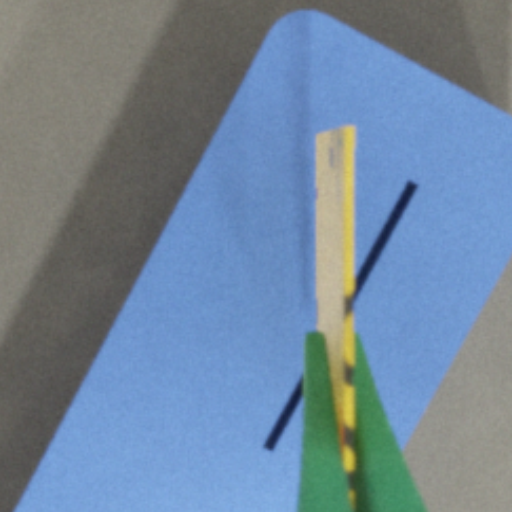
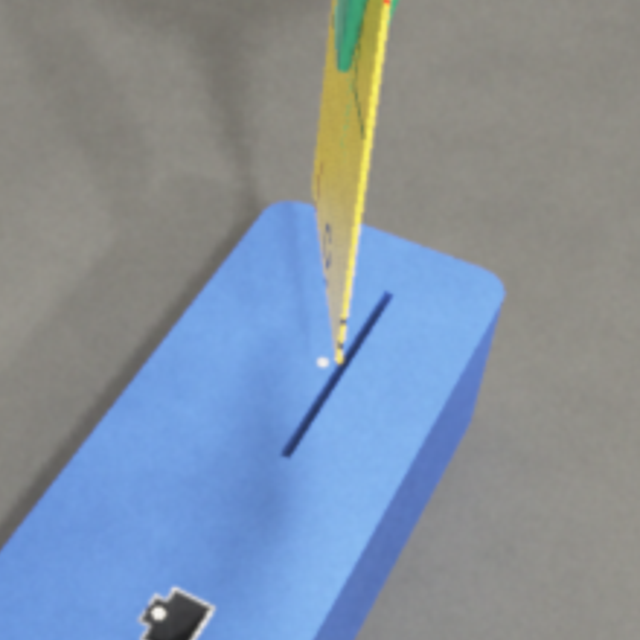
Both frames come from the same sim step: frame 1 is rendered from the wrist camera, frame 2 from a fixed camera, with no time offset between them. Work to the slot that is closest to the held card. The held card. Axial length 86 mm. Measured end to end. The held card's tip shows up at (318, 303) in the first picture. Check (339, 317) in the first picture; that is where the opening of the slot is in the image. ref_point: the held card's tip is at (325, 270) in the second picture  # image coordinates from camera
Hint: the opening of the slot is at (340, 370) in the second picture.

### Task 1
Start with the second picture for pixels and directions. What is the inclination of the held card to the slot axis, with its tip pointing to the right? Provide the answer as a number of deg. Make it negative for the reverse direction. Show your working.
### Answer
Tip at (325, 270)
30 mm back along its center line: (339, 152)
If it were straight, that would be at (343, 154)
The difference has a component of 4.6 px to the left
At about 5.35 px/mm, that's 4.6 / 5.35 = 0.9 mm
Its back end leans asin(0.9 / 30) = 2° that way, so its tip points to the right
Final answer: 2
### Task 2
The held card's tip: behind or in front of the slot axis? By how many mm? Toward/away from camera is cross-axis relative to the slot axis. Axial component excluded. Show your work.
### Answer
Tip at (325, 270), slot at (340, 370)
Gap along the axis ≈ 22.5 mm
Pushed straight in, it lands at (312, 348)
Its miss has a component of 16.0 px away from the viewer
Scale that way ≈ 3.36 px/mm
Offset = 16.0 / 3.36 = 4.8 mm
Final answer: behind, 4.8 mm
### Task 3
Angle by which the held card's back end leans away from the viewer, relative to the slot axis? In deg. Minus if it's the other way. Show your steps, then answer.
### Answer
Tip at (325, 270)
30 mm back along its center line: (339, 152)
If it were straight, that would be at (343, 154)
The difference has a component of 1.0 px away from the viewer
At about 3.19 px/mm, that's 1.0 / 3.19 = 0.3 mm
Its back end leans asin(0.3 / 30) = 1° that way, so its tip points toward the viewer
Final answer: 1
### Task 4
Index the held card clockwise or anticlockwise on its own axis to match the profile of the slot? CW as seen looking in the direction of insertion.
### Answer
clockwise
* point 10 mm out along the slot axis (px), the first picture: (344, 326)
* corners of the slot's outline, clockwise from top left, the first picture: (408, 180), (418, 186), (273, 451), (262, 445)
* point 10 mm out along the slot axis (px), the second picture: (346, 336)
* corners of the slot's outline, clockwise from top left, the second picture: (384, 291), (393, 295), (290, 458), (280, 453)
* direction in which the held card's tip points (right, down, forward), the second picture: [0.04, 0.79, 0.62]
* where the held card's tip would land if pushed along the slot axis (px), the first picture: (311, 284)
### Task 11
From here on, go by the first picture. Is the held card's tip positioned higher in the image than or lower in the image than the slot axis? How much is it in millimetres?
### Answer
higher, 5.9 mm
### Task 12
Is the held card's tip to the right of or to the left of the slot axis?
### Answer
left
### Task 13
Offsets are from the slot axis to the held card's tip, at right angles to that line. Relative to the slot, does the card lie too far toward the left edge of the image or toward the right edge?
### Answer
It lies too far toward the left edge.
